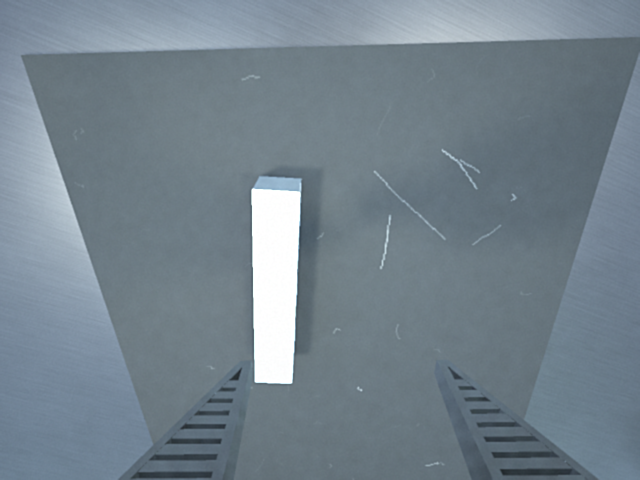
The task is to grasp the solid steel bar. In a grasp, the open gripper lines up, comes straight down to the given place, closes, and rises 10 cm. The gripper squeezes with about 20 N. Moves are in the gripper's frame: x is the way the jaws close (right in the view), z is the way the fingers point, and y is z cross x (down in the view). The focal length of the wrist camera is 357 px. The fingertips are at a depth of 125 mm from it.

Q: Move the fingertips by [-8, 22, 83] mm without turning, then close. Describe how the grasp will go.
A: A finger hits the solid steel bar on the way in.
